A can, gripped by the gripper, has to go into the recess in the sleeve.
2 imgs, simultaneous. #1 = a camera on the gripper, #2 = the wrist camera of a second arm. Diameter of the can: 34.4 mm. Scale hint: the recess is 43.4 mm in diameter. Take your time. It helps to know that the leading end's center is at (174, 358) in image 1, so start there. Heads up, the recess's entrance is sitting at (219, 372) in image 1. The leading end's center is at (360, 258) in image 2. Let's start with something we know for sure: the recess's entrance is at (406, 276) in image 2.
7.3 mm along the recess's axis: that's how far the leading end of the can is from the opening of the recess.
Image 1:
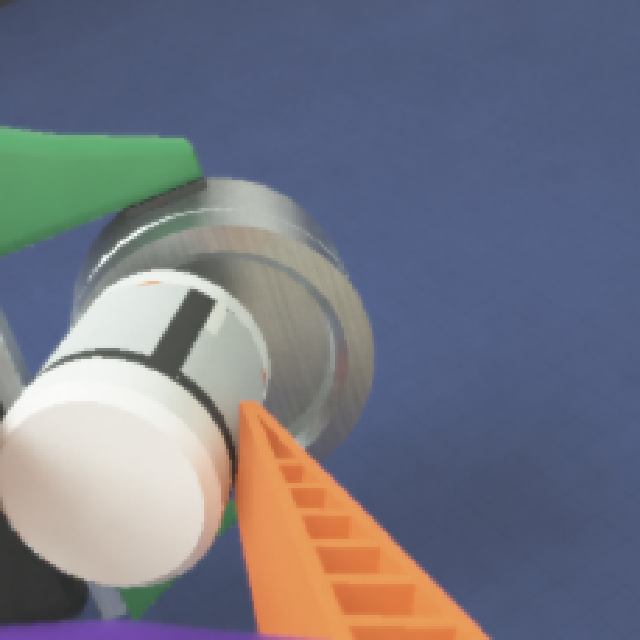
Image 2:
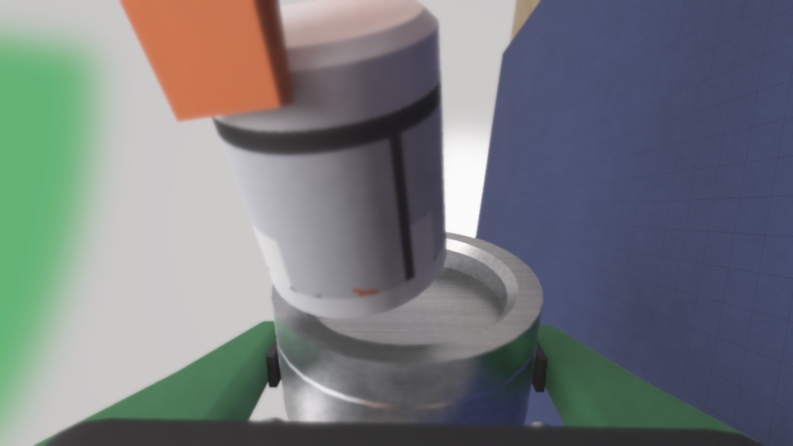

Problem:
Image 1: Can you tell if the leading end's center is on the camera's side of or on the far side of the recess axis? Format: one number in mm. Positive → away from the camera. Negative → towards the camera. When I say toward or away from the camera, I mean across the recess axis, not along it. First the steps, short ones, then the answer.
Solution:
Image 1: leading end at (174, 358), recess at (219, 372)
Image 2: leading end at (360, 258), recess at (406, 276)
Let g be the gap along the axis, d the offset away from image 1's camera, and s the offset to the right in image 1
s ≈ -7.8 mm
In image 1 it looks -3.7 mm out along the axis: 0.47 g + 0.88 d + 0.04 s = -3.7
In image 2 it looks 3.5 mm out along the axis: 0.88 g - 0.1 d + 0.47 s = 3.5
Solving: g = 7.3 mm, d = -7.7 mm
Final answer: -7.7
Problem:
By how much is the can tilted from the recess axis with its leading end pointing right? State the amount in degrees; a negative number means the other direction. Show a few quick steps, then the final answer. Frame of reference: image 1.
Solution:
Leading end at (174, 358)
30 mm back along its center line: (126, 444)
If it were straight, that would be at (182, 447)
The difference has a component of 54.5 px left
At about 6.6 px/mm, that's 54.5 / 6.6 = 8.3 mm
Its back end leans asin(8.3 / 30) = 16° that way, so its leading end points right
Final answer: 16
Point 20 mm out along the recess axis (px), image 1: (228, 426)
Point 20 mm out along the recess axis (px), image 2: (406, 189)
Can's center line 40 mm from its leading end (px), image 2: (320, 50)
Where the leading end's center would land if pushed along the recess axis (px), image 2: (361, 290)
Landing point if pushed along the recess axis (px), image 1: (172, 340)
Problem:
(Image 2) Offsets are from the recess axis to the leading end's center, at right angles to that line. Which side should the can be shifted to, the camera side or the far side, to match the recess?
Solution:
The far side, 5.5 mm.
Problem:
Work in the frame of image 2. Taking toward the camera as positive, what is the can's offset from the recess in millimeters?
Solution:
5.5 mm
